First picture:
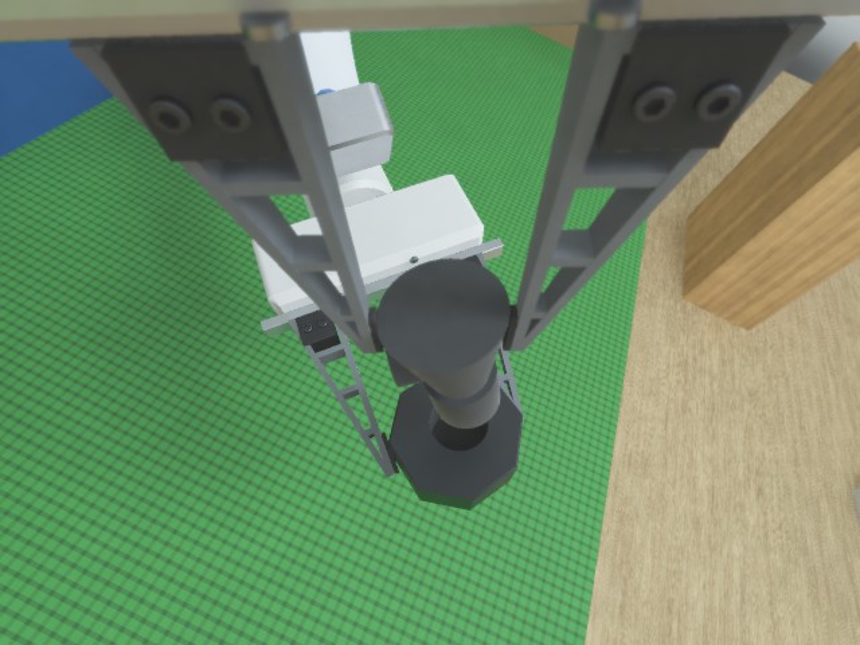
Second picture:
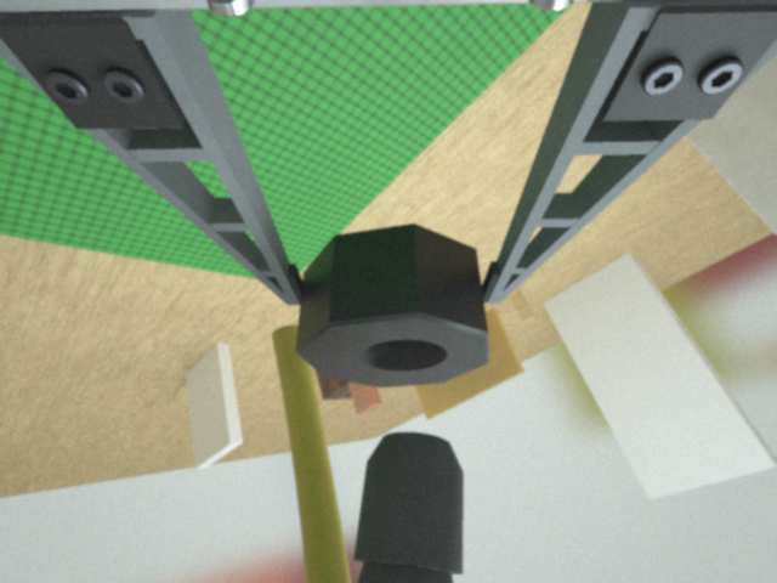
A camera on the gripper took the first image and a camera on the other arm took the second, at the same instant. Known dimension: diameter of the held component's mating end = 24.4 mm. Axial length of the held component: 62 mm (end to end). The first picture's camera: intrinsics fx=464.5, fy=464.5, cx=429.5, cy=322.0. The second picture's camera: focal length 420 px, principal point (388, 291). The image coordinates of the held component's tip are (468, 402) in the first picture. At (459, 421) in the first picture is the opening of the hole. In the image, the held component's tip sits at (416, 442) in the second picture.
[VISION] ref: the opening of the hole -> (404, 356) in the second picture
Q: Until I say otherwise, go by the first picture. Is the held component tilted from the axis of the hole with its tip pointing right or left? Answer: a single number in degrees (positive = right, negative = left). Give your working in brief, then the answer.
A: Tip at (468, 402)
50 mm back along its center line: (448, 334)
If it were straight, that would be at (475, 340)
The difference has a component of 27.6 px left
At about 3.58 px/mm, that's 27.6 / 3.58 = 7.7 mm
Its back end leans asin(7.7 / 50) = 9° that way, so its tip points right
Answer: 9
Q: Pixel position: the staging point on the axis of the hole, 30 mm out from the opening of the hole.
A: (461, 395)
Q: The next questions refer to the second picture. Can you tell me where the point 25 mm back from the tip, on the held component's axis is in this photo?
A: (408, 555)
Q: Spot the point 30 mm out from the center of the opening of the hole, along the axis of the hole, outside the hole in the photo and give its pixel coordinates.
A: (407, 470)
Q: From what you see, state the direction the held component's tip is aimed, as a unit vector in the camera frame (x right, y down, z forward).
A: [0.11, -0.81, 0.58]
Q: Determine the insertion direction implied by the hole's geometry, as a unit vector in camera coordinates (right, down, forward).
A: [-0.01, -0.87, 0.50]
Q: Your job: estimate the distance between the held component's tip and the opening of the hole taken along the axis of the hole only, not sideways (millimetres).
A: 23.1 mm
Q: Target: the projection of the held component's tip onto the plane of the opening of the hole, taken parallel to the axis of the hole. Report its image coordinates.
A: (412, 358)
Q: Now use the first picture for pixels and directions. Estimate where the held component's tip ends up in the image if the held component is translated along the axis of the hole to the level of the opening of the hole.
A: (466, 421)
